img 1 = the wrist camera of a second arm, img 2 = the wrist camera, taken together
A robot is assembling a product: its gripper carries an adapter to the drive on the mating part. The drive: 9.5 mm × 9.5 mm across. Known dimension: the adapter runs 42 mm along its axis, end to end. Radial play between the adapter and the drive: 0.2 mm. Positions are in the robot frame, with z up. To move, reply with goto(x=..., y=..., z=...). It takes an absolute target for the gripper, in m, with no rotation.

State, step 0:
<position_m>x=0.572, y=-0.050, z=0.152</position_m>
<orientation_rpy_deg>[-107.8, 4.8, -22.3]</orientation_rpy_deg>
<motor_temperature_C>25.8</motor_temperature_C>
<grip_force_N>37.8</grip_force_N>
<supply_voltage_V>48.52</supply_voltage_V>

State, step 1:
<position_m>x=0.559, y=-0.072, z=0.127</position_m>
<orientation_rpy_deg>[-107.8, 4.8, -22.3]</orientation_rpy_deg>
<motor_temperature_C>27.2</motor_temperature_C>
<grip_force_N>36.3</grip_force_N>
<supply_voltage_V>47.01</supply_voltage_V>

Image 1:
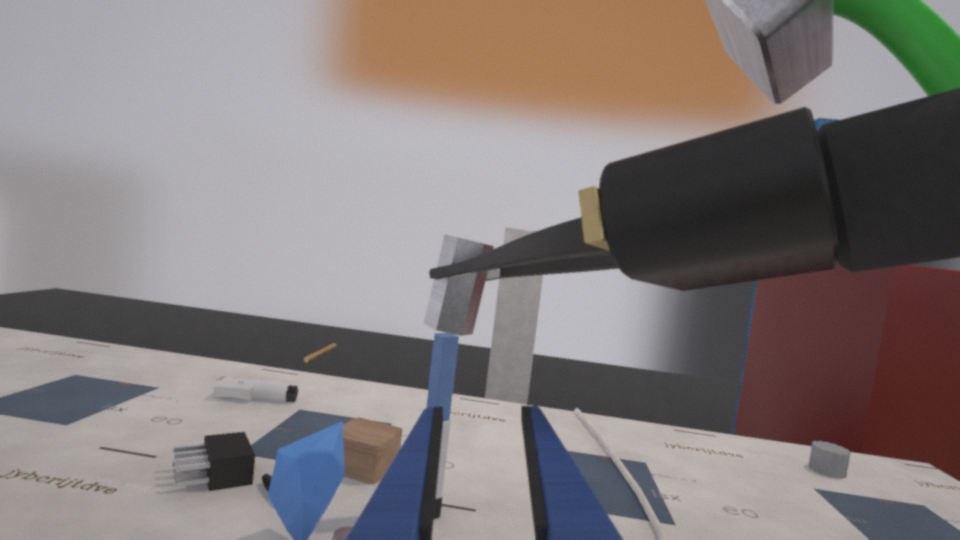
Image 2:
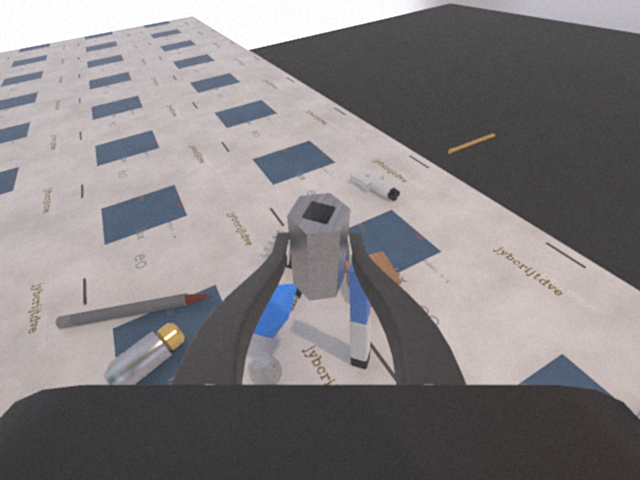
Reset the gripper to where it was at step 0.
goto(x=0.572, y=-0.050, z=0.152)

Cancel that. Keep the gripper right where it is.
goto(x=0.559, y=-0.072, z=0.127)
